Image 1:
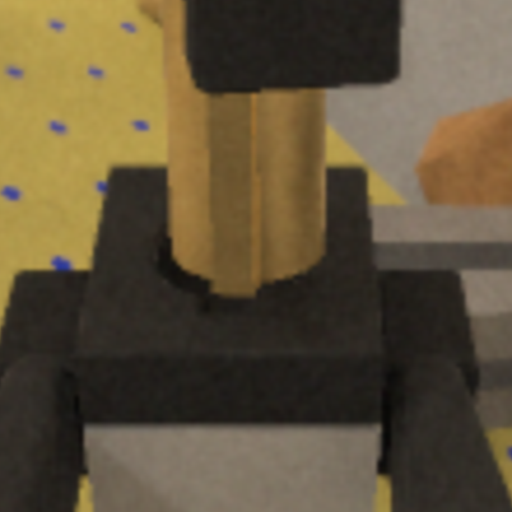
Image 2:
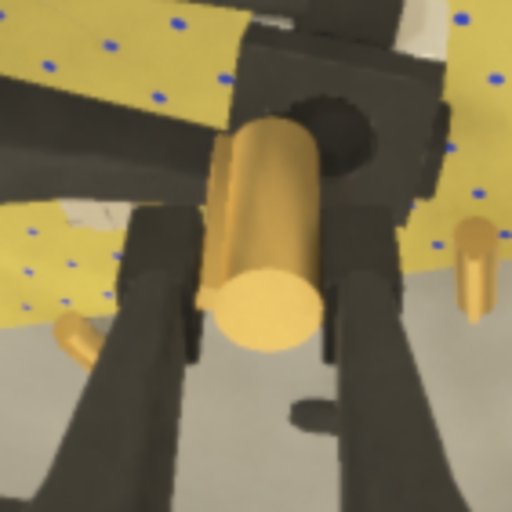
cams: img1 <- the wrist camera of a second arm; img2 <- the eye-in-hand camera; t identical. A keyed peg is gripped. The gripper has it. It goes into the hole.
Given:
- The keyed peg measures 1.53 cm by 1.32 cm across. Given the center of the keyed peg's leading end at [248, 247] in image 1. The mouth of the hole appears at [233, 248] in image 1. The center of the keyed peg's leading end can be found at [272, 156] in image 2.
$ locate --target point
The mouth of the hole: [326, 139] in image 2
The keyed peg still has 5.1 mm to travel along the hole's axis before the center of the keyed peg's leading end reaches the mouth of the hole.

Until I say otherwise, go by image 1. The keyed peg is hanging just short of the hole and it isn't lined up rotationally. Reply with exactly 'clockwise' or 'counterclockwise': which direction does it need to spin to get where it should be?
counterclockwise

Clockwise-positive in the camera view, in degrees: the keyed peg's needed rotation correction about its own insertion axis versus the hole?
-6.3°

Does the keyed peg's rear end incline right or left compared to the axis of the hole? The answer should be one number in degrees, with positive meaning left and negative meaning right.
0.1

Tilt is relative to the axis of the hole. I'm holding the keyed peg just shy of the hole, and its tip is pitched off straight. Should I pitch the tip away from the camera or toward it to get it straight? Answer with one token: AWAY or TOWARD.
AWAY

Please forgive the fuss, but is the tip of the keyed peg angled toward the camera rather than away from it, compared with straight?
Yes

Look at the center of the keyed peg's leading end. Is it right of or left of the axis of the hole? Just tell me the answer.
Right

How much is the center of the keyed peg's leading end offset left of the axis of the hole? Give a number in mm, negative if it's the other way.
-1.3

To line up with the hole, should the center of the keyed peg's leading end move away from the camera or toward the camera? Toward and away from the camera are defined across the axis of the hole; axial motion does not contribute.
Away

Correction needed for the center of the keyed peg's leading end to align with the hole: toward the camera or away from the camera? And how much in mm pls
Away, 7.1 mm
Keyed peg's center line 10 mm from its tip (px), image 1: [246, 138]
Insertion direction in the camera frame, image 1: [0.00, 0.81, 0.59]
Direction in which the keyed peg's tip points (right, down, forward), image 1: [0.01, 0.88, 0.47]
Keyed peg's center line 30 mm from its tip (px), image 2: [268, 284]
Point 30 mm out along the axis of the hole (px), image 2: [296, 257]
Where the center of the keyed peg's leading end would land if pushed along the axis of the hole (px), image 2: [278, 138]
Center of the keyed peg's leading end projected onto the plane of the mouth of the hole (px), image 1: [248, 294]

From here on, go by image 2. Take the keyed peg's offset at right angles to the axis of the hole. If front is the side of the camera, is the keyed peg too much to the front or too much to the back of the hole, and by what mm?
Too much to the back, 2.1 mm.

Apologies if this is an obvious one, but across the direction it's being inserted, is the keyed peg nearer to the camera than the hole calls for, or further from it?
further
